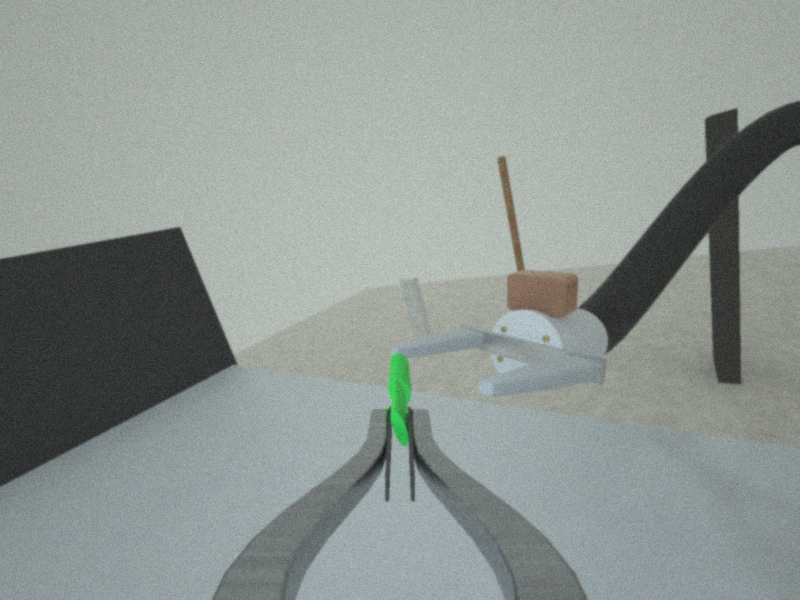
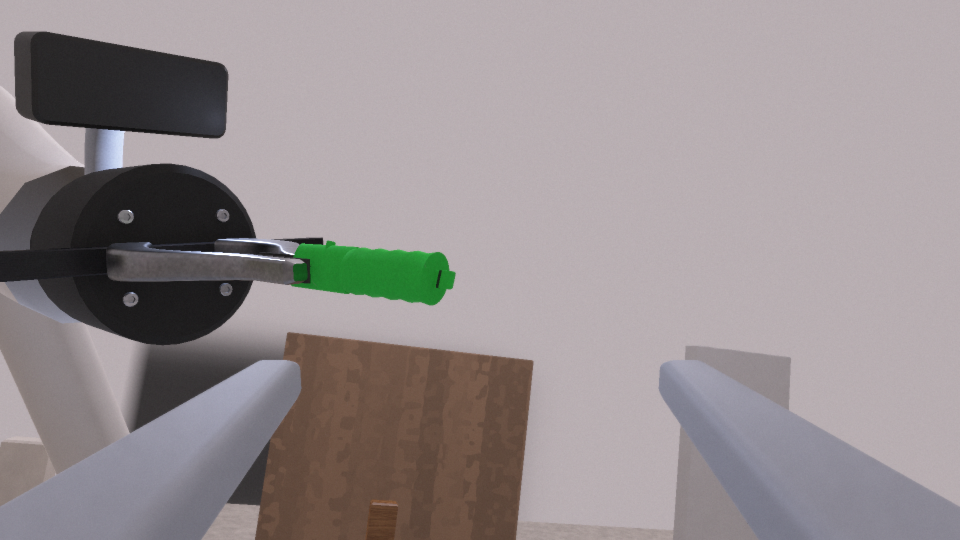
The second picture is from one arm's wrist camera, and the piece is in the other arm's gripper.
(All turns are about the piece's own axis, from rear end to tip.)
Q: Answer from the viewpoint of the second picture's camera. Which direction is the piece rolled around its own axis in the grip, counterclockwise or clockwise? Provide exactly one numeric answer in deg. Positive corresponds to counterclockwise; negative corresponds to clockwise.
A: -18
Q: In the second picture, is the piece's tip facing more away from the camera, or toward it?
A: Toward
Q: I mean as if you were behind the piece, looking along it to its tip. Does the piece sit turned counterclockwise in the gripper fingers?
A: Yes
